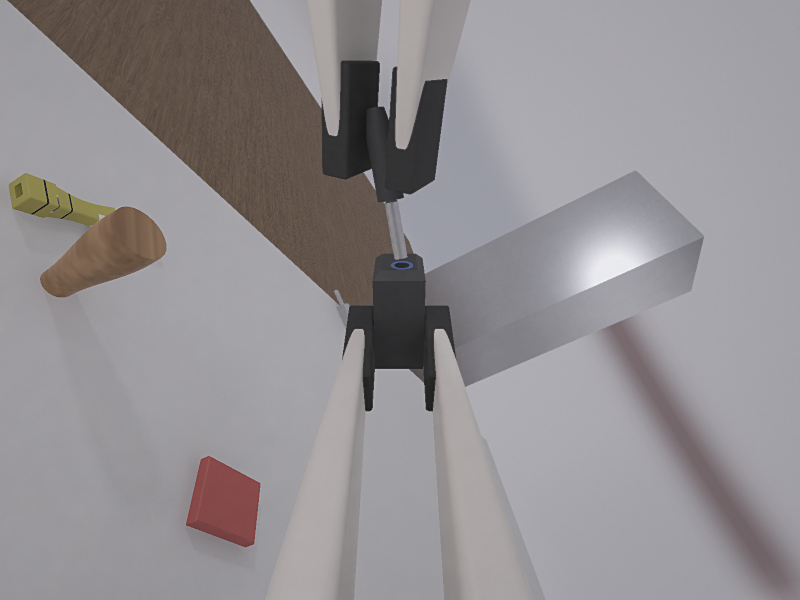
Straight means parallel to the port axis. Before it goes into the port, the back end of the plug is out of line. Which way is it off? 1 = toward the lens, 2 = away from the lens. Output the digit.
2
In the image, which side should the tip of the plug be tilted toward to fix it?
Left
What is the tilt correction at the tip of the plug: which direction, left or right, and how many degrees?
Left, 10°
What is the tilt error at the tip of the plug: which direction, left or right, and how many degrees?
Right, 10°
